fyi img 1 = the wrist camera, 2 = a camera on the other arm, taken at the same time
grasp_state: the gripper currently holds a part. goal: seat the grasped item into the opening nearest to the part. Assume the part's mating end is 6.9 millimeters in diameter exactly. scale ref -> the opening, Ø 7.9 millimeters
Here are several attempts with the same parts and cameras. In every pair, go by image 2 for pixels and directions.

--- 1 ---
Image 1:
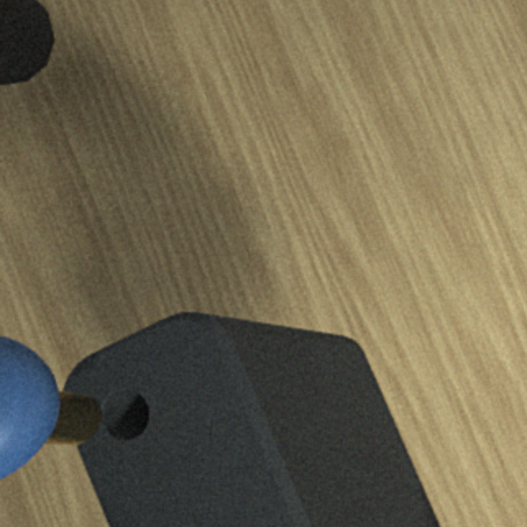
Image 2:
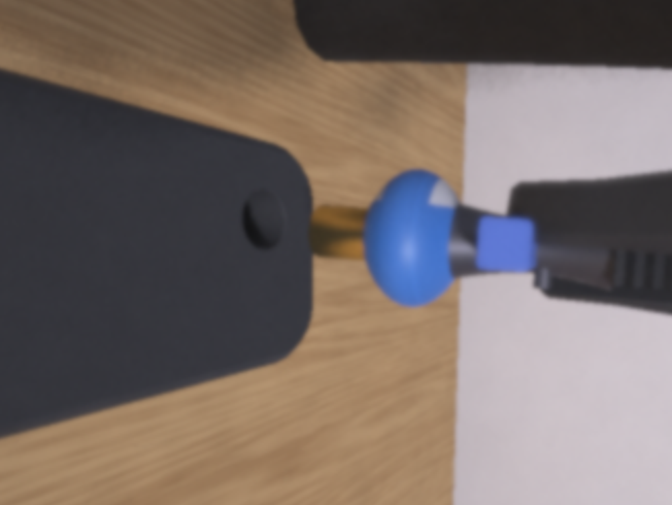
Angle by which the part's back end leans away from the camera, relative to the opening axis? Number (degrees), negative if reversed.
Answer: 10
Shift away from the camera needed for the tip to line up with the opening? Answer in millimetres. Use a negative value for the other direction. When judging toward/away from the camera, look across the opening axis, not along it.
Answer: 0.6
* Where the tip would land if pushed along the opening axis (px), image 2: (262, 231)

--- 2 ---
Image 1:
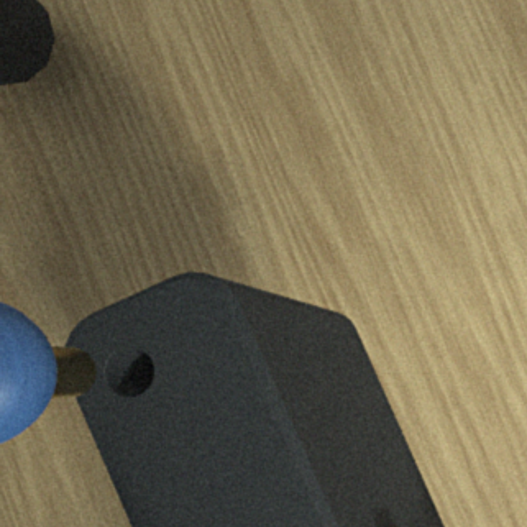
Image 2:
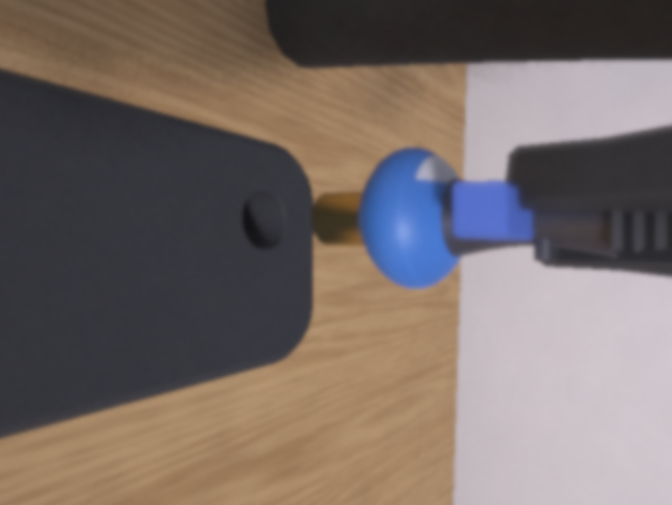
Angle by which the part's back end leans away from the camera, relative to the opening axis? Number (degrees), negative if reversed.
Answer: 0
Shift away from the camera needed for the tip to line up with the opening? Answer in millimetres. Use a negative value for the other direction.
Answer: 0.0
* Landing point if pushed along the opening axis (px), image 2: (265, 219)

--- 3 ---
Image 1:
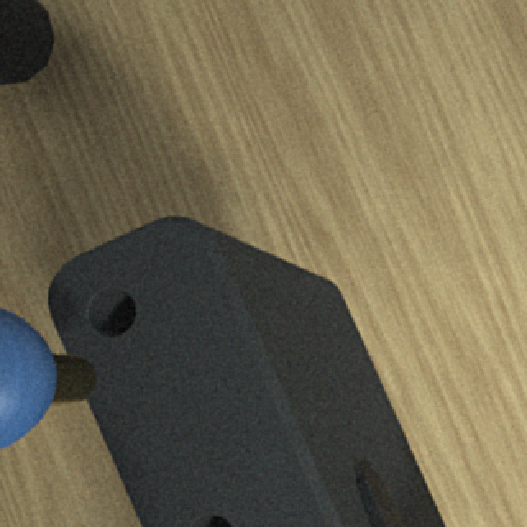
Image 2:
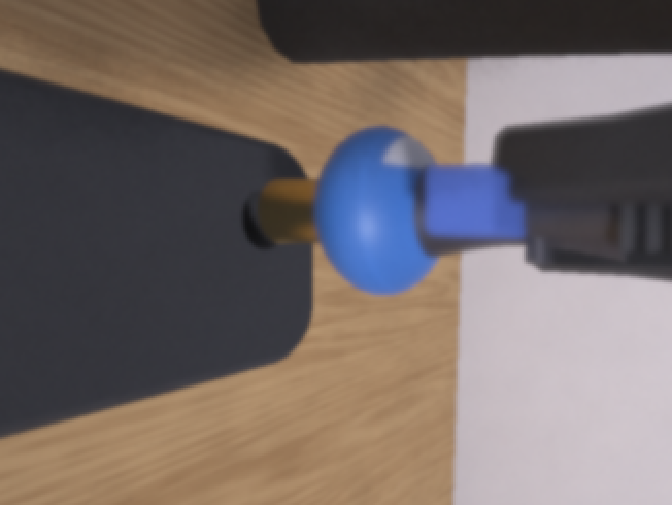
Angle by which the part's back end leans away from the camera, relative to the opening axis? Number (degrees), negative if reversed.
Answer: 1
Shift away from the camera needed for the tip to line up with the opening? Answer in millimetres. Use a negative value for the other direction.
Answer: 11.6
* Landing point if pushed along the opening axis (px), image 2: (191, 212)
